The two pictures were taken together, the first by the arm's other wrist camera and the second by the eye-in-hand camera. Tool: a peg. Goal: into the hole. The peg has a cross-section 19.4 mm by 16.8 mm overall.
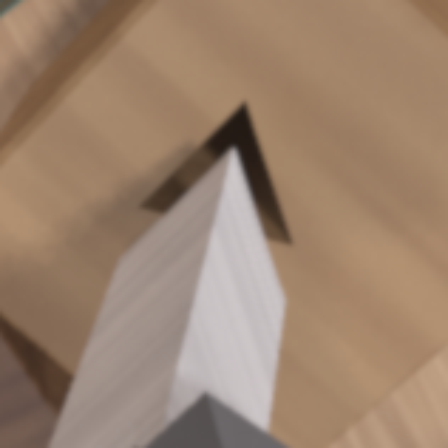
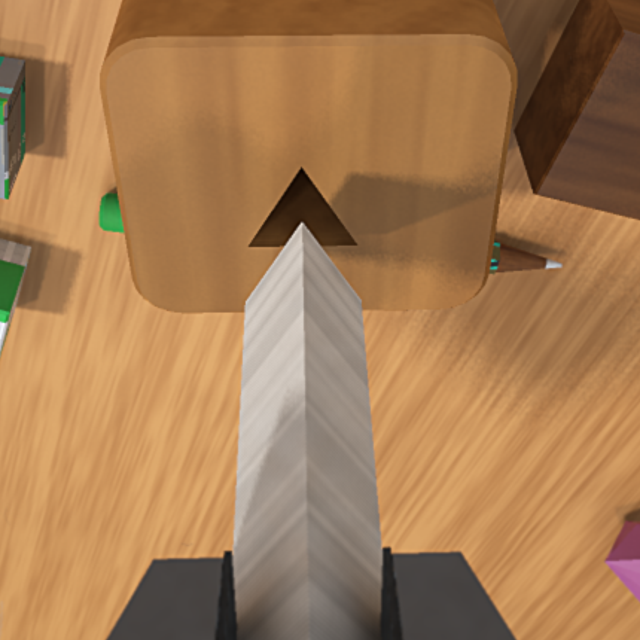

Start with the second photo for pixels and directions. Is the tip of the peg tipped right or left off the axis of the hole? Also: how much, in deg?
0 deg
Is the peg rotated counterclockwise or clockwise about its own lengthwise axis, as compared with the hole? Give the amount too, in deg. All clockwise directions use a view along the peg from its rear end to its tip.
0 deg
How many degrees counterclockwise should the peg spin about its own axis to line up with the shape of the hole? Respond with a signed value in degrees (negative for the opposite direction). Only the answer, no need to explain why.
0
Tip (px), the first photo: (212, 237)
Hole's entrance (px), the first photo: (225, 185)
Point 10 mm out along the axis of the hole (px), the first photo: (216, 219)
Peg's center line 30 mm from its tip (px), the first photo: (177, 374)
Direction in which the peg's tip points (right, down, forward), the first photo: [0.14, -0.33, 0.93]
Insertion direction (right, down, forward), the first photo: [0.14, -0.33, 0.93]
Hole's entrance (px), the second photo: (302, 220)
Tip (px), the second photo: (303, 276)
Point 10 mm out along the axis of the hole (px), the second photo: (302, 257)
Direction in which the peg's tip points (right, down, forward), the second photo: [-0.03, -0.66, 0.75]
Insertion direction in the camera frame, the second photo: [-0.03, -0.66, 0.75]
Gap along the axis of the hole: 14.7 mm
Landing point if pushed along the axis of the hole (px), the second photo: (302, 221)
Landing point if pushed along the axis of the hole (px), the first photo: (224, 185)
